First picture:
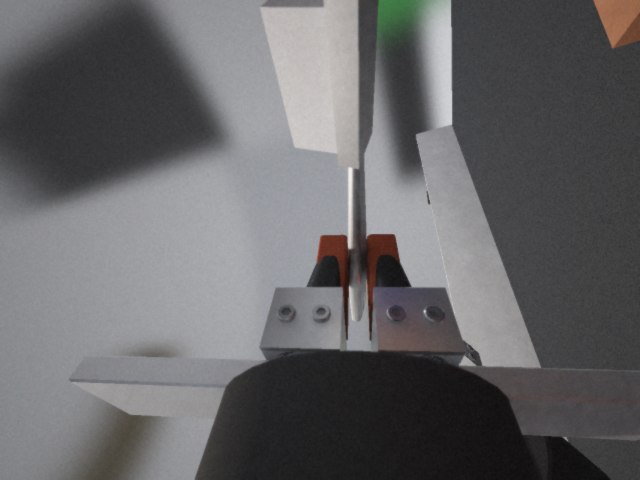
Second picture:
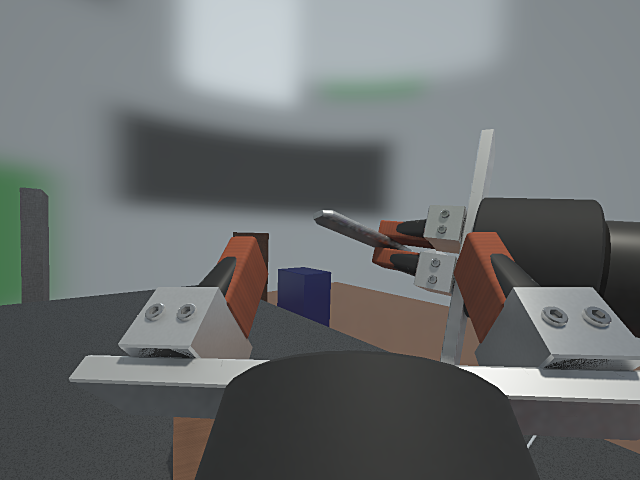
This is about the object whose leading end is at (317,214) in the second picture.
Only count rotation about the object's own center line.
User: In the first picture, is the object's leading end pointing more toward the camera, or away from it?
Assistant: away
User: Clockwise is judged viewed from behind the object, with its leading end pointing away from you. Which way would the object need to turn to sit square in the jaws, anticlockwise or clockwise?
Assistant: anticlockwise
